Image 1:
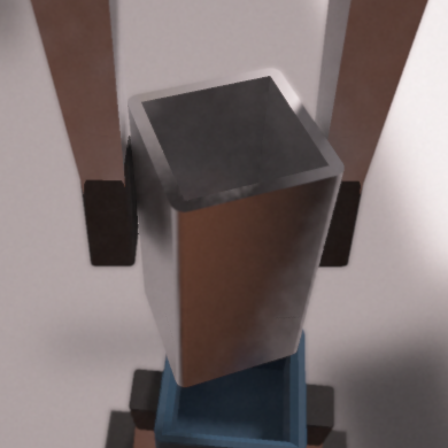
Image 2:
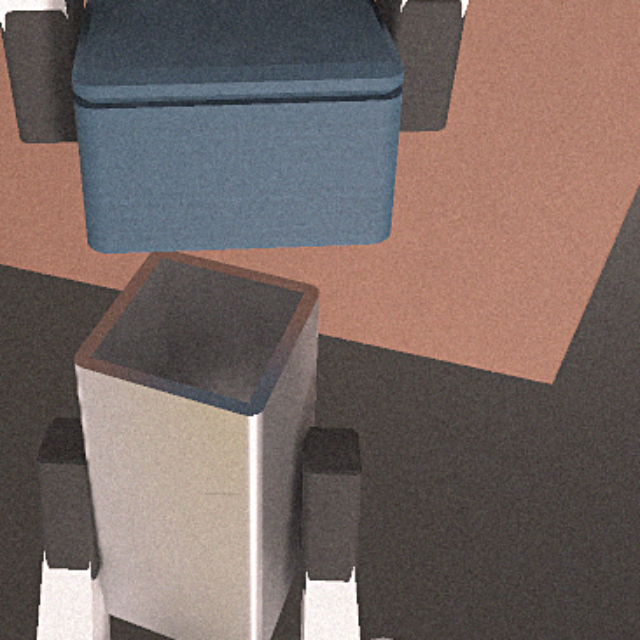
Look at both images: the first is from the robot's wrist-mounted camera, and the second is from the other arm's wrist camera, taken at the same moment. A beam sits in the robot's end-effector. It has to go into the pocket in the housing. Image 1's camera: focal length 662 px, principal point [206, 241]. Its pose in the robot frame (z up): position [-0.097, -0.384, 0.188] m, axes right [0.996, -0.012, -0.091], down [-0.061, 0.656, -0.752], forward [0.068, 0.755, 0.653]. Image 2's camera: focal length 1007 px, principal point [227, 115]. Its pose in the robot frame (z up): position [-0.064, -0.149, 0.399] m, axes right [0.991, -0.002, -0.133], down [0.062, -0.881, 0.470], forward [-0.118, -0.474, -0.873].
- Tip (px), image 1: [218, 317]
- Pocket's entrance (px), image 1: [234, 379]
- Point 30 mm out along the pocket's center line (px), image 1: [240, 318]
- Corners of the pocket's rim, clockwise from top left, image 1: [183, 326], [291, 335], [290, 439], [170, 427]
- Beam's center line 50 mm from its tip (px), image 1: [228, 170]
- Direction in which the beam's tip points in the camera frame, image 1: [-0.02, 0.63, 0.78]
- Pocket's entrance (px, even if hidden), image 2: [233, 168]
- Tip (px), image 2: [201, 323]
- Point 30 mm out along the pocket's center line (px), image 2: [234, 330]
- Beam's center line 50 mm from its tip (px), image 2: [209, 534]
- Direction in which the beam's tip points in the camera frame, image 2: [-0.01, -0.86, -0.51]
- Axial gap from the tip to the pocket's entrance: 27.0 mm
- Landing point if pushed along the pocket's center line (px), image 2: [197, 176]
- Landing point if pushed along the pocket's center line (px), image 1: [215, 372]

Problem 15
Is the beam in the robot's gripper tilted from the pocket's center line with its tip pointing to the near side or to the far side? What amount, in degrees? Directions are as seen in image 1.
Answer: Far side, 1°

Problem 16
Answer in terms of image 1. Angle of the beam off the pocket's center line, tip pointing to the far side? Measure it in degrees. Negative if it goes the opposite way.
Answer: 1

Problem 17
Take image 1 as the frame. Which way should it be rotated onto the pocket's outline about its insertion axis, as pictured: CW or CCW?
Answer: CW

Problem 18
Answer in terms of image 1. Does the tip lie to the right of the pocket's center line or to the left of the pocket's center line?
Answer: Left

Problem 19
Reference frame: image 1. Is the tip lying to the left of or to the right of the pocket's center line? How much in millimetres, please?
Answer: Left, 5.2 mm

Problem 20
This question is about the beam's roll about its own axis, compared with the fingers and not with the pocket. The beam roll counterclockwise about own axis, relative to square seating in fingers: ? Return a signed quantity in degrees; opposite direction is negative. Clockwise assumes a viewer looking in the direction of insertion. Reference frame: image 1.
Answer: 19

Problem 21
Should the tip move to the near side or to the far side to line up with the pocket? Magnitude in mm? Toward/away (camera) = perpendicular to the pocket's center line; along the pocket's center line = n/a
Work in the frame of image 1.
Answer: Near side, 1.6 mm

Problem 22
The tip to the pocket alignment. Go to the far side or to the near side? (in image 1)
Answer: Near side

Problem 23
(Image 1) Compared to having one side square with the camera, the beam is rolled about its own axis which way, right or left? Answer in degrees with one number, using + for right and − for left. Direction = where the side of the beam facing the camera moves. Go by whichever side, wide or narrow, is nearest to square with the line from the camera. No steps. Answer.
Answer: 23

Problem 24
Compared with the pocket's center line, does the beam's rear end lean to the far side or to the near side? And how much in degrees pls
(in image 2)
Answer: Far side, 1°

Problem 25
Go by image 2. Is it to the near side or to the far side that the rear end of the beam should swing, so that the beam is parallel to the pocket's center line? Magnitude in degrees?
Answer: Near side, 1°
